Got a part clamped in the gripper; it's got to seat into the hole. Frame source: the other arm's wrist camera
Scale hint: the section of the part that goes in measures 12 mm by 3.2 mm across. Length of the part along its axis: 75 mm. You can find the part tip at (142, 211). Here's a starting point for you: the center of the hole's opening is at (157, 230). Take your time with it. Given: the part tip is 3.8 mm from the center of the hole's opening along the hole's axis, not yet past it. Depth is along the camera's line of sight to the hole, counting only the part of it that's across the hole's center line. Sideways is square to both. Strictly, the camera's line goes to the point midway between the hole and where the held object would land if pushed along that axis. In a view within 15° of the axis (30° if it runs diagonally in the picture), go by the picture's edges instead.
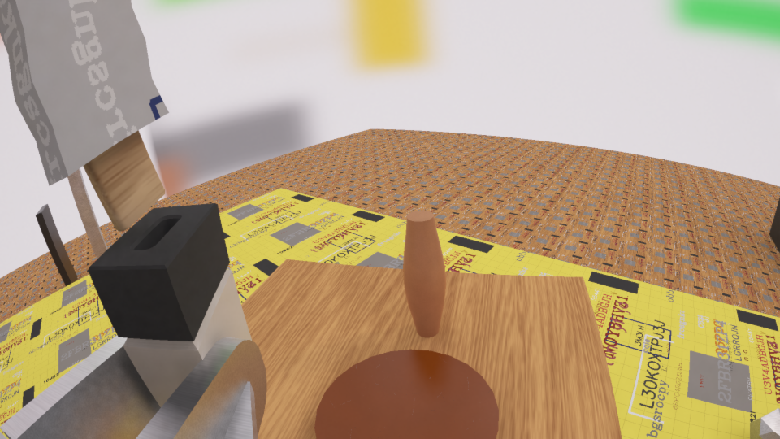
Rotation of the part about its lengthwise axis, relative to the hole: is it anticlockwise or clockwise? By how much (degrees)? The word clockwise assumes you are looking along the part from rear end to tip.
17° clockwise
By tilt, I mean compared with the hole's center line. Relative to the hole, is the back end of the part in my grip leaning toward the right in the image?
No
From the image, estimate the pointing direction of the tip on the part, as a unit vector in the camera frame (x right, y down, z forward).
[0.18, 0.82, 0.54]
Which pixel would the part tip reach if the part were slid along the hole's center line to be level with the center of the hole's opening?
(147, 231)
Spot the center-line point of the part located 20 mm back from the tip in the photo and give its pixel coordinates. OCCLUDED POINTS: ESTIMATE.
(93, 101)
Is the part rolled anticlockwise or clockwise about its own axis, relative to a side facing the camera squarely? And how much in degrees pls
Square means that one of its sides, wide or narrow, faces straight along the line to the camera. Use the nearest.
34° anticlockwise
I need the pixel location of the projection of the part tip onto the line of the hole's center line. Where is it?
(151, 210)
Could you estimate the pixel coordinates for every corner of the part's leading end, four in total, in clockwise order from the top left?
(116, 231), (156, 194), (166, 192), (126, 230)
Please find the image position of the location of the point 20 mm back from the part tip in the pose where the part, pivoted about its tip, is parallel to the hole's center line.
(122, 90)
